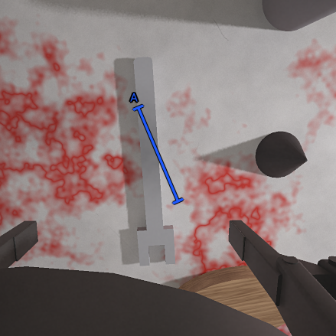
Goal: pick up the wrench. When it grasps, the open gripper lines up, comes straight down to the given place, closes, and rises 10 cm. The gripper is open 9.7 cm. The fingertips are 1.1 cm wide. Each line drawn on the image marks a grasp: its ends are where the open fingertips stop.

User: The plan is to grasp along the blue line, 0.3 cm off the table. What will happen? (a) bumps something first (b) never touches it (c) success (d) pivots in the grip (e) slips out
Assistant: a
